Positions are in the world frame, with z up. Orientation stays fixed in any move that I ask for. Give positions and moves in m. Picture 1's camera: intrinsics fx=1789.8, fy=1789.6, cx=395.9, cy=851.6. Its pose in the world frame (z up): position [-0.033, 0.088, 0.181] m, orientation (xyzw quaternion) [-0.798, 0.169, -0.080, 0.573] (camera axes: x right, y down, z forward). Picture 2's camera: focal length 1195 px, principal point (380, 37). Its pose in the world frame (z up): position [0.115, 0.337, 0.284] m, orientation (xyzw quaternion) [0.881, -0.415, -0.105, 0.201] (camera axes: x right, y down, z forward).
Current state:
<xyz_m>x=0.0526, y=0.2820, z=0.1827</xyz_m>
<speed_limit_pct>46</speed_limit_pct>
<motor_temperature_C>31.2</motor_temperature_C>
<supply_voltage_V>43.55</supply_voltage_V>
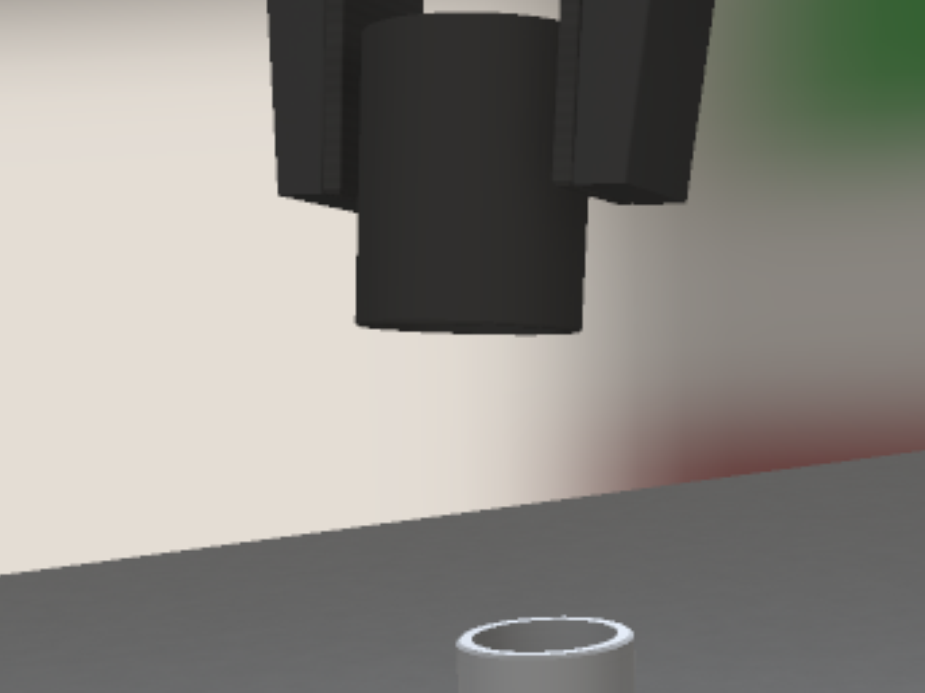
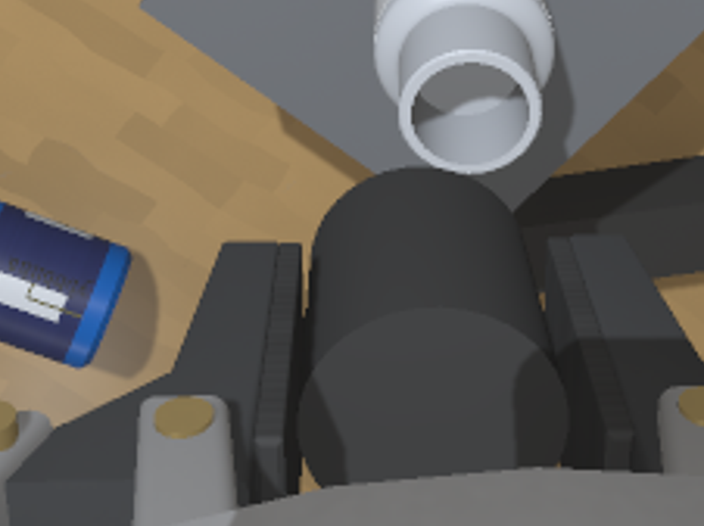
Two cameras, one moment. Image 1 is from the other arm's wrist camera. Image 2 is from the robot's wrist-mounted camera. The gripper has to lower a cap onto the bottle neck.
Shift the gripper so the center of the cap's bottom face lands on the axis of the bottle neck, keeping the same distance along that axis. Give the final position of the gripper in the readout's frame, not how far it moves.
x=0.0578, y=0.2761, z=0.1827
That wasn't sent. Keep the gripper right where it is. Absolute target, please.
x=0.0526, y=0.2820, z=0.1827
